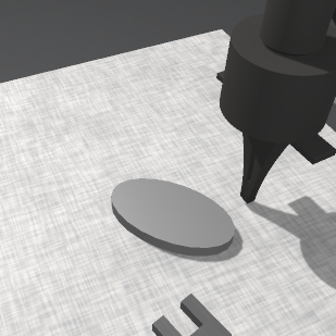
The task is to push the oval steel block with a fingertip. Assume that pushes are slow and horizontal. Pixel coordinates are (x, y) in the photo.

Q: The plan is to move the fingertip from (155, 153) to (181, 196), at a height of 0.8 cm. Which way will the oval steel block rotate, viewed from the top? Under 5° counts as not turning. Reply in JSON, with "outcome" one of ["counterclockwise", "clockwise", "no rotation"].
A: {"outcome": "clockwise"}

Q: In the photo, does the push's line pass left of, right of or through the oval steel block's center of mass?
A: Right of it

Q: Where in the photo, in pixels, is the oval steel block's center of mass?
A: (170, 215)

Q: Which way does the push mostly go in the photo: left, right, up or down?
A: down
